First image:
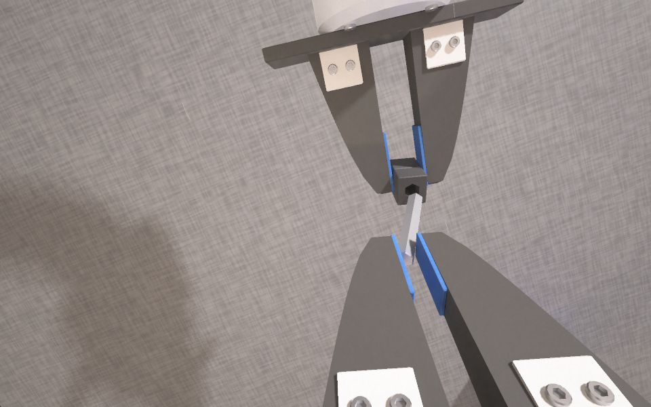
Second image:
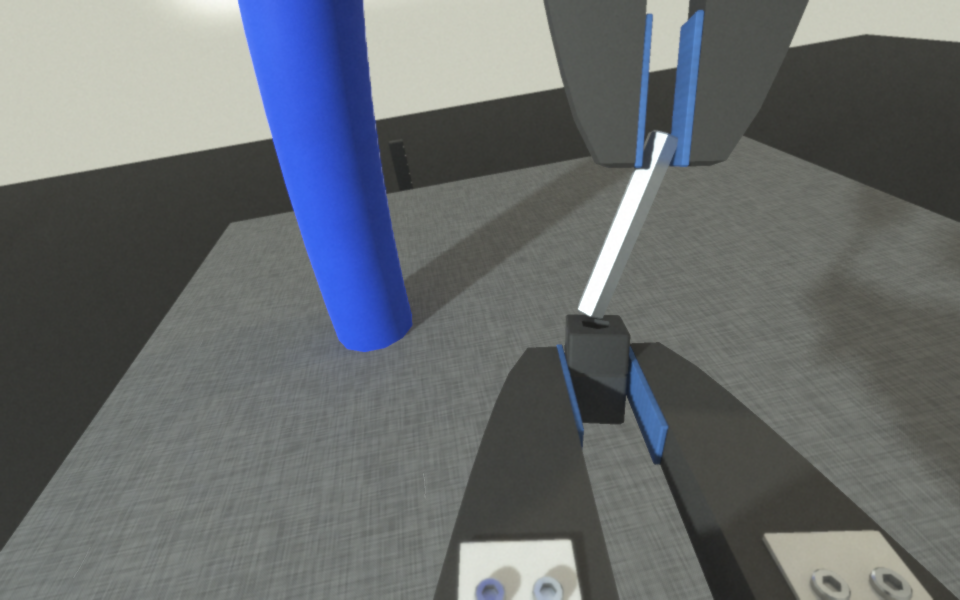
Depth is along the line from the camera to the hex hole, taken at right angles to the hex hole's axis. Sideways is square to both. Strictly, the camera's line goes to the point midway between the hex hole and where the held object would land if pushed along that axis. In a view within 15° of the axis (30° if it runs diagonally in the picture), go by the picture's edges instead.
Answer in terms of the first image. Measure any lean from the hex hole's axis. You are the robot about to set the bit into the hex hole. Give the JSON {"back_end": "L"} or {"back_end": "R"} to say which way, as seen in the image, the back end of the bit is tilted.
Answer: {"back_end": "L"}

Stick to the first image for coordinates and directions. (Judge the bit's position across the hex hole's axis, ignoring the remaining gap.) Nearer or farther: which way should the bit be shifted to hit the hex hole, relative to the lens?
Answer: Nearer

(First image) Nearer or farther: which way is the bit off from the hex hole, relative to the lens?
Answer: Farther

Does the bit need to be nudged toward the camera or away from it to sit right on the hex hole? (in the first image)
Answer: Toward it
